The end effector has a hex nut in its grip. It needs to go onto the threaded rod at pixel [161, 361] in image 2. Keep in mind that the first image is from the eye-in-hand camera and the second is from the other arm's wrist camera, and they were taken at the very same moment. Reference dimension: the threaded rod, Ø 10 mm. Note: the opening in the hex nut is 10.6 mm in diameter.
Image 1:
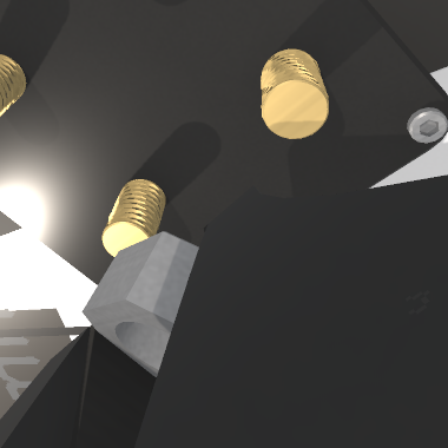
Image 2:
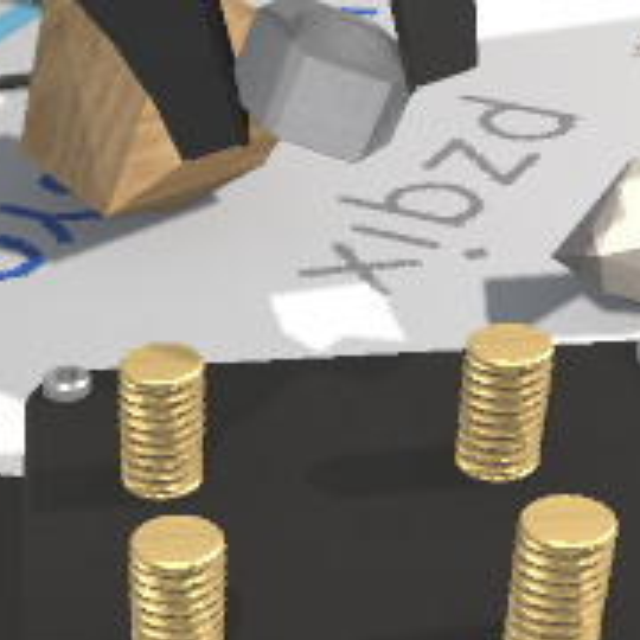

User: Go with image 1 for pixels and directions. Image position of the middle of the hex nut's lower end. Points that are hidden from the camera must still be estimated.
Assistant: (192, 283)
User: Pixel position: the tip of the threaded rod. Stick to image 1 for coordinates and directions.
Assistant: (295, 110)
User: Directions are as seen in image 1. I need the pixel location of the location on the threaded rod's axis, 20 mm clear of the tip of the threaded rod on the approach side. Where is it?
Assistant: (306, 184)
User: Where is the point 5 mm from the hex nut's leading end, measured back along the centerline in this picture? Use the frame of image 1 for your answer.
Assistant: (174, 322)
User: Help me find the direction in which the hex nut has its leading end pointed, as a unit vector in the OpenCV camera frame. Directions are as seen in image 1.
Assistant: [0.41, -0.66, 0.63]
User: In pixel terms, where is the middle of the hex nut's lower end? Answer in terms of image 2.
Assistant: (307, 118)
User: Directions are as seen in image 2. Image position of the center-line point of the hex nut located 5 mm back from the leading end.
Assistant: (327, 71)
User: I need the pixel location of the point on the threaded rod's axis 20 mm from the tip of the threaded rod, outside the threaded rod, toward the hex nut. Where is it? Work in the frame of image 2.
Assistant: (159, 188)
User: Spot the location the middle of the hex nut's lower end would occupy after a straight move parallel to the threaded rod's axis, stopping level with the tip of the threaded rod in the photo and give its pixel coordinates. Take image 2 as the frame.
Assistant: (297, 362)
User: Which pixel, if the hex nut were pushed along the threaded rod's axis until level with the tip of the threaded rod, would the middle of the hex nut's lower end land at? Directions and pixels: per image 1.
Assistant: (212, 162)
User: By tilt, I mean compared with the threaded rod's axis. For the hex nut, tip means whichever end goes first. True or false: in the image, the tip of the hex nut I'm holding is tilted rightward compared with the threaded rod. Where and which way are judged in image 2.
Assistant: False
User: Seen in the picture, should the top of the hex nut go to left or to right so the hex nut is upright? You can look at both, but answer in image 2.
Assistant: left
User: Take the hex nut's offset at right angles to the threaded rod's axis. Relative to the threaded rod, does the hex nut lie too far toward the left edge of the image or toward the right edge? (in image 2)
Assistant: It lies too far toward the right edge.
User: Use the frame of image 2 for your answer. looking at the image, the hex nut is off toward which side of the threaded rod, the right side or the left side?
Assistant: the right side
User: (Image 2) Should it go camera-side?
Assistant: No.
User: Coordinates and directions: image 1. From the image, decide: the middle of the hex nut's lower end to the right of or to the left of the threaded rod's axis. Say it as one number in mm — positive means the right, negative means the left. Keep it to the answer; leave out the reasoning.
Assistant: -12
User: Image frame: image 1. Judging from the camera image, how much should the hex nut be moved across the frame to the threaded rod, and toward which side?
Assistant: 12 mm toward the right
